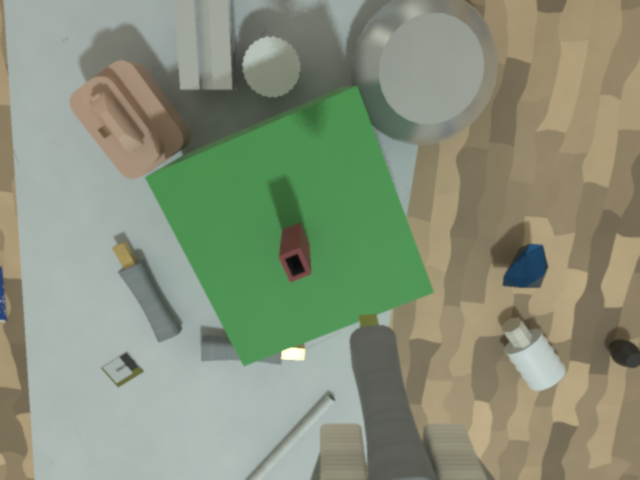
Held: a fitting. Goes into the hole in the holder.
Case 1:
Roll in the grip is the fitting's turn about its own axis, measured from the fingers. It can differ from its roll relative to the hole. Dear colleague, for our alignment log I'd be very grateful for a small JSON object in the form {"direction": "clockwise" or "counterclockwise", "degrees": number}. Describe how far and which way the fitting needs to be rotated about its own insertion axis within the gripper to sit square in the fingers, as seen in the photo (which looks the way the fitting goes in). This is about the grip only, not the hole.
{"direction": "clockwise", "degrees": 6}
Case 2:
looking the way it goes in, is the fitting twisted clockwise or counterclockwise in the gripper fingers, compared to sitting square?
counterclockwise
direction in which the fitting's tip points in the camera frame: [0.00, -0.31, 0.95]
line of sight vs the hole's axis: 20 degrees
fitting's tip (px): (368, 325)
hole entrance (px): (295, 265)
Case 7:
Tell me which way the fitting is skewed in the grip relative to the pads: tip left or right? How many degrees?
0 degrees
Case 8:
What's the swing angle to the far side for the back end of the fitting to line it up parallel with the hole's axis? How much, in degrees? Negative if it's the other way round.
-1
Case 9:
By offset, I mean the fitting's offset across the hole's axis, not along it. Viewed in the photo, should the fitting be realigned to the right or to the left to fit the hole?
Left
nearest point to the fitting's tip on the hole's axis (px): (293, 323)
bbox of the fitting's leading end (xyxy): [359, 313, 377, 337]
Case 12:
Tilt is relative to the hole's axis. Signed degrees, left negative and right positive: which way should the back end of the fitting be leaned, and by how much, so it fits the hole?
+2°
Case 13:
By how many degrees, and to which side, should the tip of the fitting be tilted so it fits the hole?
2° to the left
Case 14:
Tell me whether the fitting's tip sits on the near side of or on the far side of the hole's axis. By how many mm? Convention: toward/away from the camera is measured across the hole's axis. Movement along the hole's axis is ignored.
4.1 mm to the far side
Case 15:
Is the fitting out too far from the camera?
Yes
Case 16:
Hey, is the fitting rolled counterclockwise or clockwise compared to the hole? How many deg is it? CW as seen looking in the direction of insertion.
17 degrees clockwise
